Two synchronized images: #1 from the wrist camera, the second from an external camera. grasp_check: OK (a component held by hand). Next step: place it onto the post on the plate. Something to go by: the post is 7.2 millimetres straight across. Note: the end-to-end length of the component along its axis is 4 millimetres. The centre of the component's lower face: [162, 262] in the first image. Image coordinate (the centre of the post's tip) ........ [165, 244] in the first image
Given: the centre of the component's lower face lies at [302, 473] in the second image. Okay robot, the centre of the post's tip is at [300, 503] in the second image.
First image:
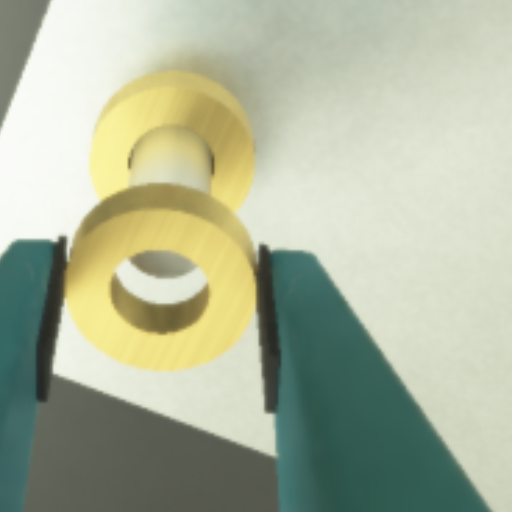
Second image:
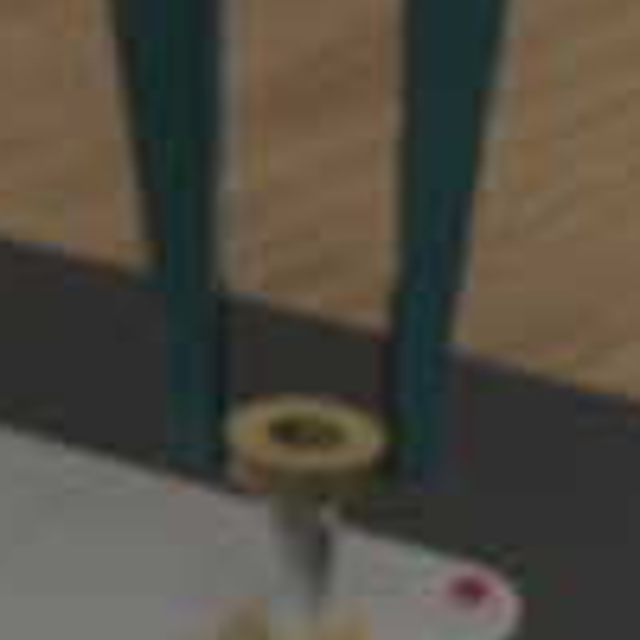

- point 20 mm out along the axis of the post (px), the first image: [155, 375]
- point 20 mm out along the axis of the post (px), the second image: [308, 321]
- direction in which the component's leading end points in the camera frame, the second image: [0.00, 0.94, 0.33]
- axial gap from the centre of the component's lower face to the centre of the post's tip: 0.003 m
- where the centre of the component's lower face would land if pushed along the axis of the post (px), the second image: [301, 504]
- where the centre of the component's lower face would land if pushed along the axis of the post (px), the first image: [164, 243]
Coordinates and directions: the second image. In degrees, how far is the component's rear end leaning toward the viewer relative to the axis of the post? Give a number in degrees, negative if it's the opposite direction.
-5
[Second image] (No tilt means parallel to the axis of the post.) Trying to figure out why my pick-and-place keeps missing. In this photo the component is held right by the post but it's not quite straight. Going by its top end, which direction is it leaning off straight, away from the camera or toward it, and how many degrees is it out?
Away from the camera, 5°
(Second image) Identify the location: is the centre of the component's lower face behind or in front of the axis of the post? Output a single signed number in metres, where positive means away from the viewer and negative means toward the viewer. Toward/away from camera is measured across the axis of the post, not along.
0.000
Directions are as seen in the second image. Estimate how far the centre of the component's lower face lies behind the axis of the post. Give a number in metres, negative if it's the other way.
0.000
